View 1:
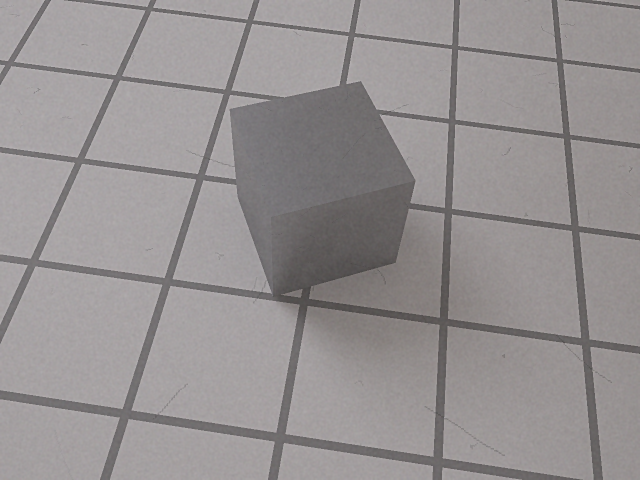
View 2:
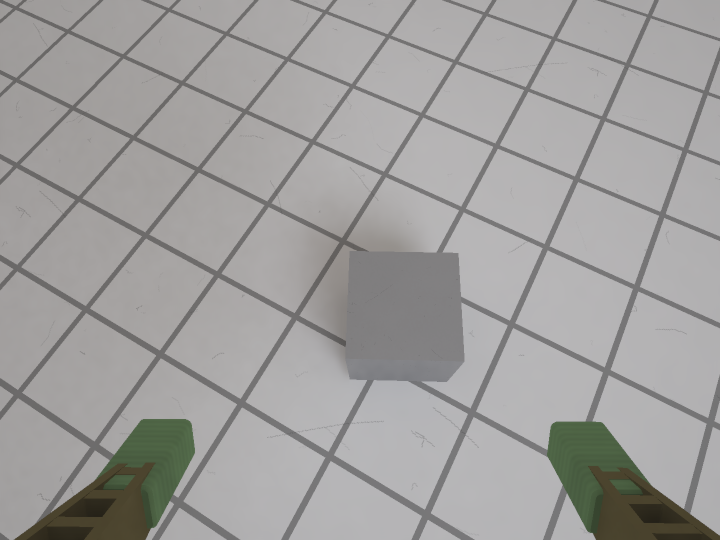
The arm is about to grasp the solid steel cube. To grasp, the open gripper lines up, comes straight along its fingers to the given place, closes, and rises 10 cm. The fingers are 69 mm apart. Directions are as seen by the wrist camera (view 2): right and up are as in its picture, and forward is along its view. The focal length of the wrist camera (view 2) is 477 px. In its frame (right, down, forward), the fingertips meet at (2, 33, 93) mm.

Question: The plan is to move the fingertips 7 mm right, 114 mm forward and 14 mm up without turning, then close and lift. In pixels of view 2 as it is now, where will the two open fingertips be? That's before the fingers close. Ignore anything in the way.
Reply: (302, 314) and (461, 314)

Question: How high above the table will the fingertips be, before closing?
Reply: 16 mm

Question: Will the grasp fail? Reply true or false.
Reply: false

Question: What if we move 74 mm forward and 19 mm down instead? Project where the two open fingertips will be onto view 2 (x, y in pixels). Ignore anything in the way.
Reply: (267, 417) and (464, 418)

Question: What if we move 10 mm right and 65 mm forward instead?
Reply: (292, 368) and (501, 369)

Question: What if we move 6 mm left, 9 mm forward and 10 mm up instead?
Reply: (180, 375) and (503, 377)

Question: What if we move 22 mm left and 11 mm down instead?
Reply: (80, 494) and (432, 498)
